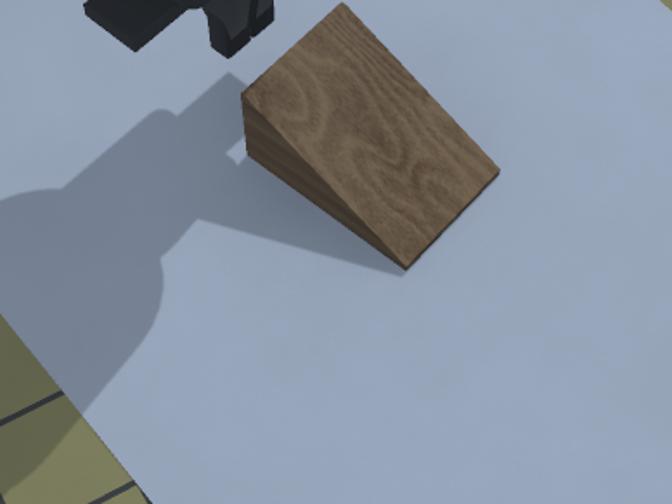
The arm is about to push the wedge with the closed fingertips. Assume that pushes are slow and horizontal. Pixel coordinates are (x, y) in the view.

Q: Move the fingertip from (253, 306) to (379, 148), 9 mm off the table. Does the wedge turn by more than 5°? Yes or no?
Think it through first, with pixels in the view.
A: In the view, it goes mostly up.
The center of mass is at (351, 128). Projected to the push's height, it's at (351, 133).
The push's line passes right of the center of mass.
Pushing up, right of the center of mass, turns it counterclockwise.
Answer: Yes
